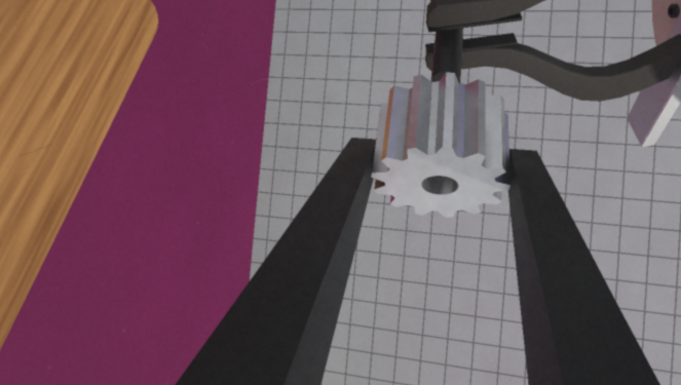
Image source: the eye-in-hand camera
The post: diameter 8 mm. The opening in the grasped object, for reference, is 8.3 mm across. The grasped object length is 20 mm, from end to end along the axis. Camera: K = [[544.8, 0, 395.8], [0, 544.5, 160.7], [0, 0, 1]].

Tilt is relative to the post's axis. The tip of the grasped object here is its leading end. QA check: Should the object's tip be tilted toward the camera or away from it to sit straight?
The tip should be tilted 2° away from the camera.
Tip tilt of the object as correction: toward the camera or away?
As correction, the tip should be tilted 2° away from the camera.
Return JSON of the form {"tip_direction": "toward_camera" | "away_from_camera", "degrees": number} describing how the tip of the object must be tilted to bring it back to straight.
{"tip_direction": "away_from_camera", "degrees": 2}
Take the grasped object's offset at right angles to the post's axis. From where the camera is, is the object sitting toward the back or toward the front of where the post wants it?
front
